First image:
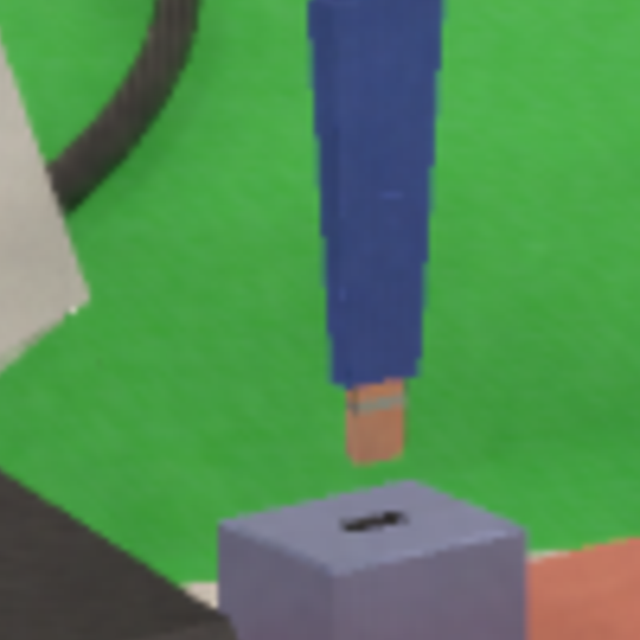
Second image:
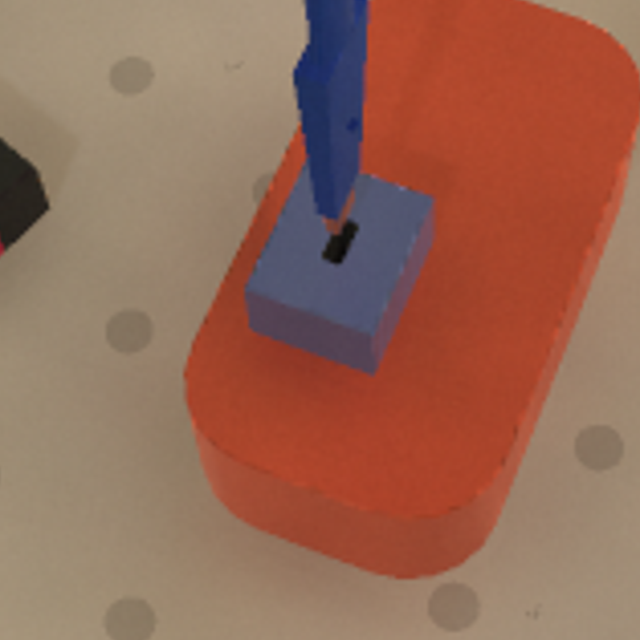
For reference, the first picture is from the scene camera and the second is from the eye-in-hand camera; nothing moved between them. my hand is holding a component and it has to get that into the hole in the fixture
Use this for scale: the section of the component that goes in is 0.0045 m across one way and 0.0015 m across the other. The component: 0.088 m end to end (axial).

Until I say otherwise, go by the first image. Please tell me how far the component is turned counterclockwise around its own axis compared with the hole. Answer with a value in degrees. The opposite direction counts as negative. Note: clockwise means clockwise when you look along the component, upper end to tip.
0
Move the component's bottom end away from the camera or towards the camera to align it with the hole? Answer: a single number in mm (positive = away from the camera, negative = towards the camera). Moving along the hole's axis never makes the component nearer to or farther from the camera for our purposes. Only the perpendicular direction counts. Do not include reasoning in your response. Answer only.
0
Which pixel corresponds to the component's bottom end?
[375, 459]
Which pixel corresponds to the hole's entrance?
[373, 522]
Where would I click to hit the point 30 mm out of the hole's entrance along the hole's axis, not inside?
[372, 126]
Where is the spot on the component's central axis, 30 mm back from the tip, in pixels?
[375, 60]
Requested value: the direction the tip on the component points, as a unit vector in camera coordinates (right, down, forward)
[-0.04, 0.95, 0.30]
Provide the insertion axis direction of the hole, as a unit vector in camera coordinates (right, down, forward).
[-0.04, 0.95, 0.31]
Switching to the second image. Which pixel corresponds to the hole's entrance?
[340, 241]
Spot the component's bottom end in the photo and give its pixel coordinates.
[339, 218]
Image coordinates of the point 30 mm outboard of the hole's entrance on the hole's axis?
[332, 94]
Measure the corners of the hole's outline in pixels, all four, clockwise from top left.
[340, 218], [358, 224], [340, 264], [321, 257]
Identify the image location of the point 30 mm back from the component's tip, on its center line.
[332, 64]
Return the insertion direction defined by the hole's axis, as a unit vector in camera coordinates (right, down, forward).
[0.03, 0.52, 0.85]
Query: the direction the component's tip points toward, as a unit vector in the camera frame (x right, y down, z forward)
[0.03, 0.53, 0.85]
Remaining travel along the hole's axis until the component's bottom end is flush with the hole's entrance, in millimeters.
5 mm
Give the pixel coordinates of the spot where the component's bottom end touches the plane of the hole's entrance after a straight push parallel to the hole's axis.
[341, 240]
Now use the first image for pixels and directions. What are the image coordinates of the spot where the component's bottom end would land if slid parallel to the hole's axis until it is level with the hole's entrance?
[375, 521]
